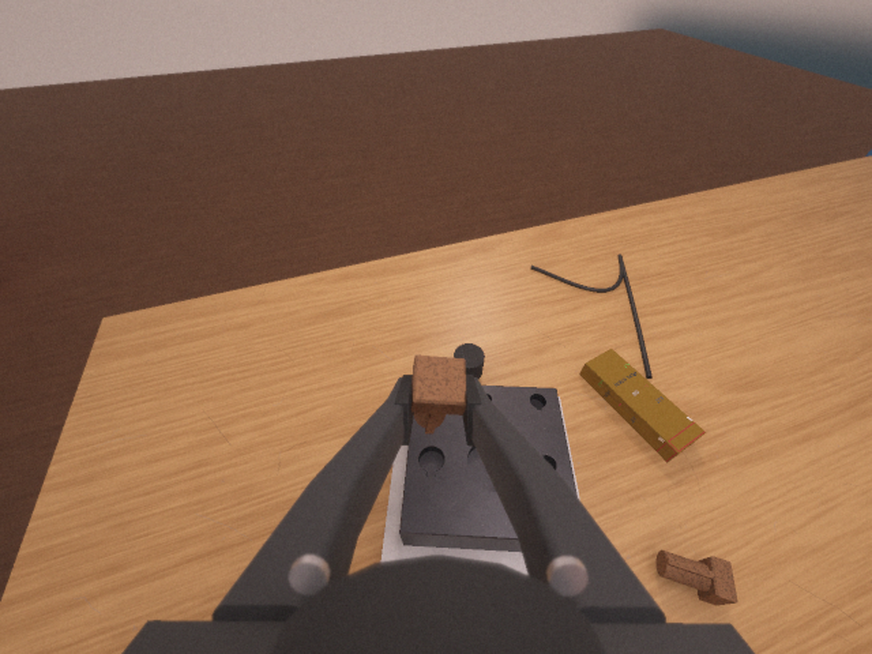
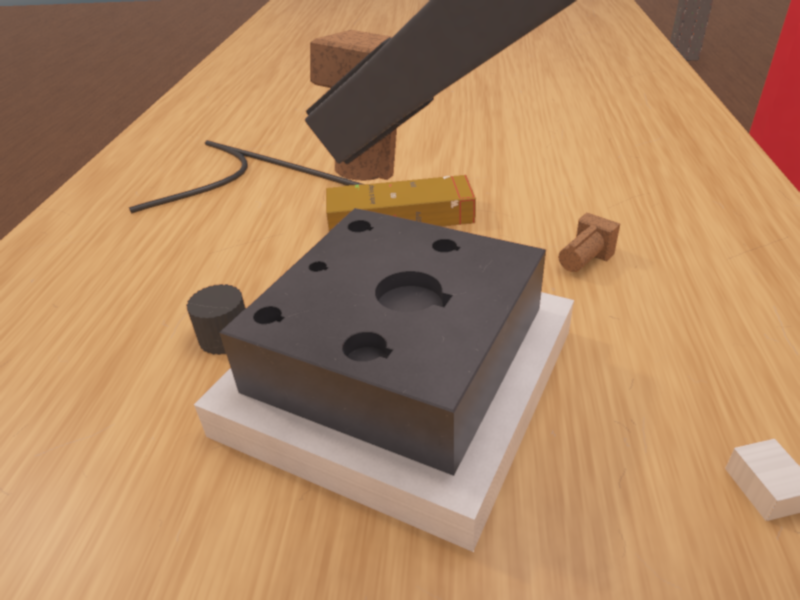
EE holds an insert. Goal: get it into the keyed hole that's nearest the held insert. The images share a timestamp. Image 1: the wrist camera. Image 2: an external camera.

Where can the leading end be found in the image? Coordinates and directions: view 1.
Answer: (429, 413)
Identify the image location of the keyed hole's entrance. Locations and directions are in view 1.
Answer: (431, 458)
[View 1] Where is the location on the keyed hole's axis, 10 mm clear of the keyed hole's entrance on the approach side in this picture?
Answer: (431, 452)
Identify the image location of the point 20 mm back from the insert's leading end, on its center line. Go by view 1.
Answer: (434, 396)
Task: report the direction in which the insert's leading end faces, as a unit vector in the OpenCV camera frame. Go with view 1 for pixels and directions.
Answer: [-0.14, 0.59, 0.80]
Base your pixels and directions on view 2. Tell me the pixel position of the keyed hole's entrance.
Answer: (364, 345)
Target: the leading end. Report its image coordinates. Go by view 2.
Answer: (360, 171)
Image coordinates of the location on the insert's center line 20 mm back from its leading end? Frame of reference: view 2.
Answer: (363, 104)
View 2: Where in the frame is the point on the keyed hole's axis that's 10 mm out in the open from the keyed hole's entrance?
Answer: (362, 325)
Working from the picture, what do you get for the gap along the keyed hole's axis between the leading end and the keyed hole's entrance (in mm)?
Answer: 73 mm
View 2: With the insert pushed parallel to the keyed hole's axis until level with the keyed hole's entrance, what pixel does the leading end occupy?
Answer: (378, 349)
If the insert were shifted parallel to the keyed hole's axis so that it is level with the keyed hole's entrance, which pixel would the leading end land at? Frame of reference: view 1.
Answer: (431, 467)
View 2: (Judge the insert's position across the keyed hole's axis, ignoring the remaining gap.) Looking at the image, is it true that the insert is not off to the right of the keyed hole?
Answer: No
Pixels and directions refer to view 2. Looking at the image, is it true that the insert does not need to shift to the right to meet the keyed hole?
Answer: Yes
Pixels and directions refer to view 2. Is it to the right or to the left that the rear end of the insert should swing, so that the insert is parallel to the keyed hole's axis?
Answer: Left
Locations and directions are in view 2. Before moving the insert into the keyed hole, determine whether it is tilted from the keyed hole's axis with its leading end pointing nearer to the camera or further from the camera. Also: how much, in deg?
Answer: Nearer, 5°
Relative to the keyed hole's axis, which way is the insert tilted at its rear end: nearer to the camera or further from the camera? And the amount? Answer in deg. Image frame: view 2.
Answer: Further, 5°
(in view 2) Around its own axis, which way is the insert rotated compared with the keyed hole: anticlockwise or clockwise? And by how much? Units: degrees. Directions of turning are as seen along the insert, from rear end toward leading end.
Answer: Anticlockwise, 3°
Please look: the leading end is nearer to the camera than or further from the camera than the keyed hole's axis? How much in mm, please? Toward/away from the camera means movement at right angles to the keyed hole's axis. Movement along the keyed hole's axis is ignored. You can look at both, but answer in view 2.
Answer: Nearer, 3 mm
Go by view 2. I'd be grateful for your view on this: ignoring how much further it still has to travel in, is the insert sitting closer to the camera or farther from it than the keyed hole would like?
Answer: closer
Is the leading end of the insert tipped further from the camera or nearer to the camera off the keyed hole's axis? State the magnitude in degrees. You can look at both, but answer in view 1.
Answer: Further, 5°
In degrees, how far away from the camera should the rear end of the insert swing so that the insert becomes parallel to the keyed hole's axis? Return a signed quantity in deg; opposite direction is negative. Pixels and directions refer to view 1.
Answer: 5
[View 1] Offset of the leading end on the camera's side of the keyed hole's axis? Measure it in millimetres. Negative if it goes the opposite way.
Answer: 6
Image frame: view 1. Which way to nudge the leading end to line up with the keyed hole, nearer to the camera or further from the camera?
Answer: Further
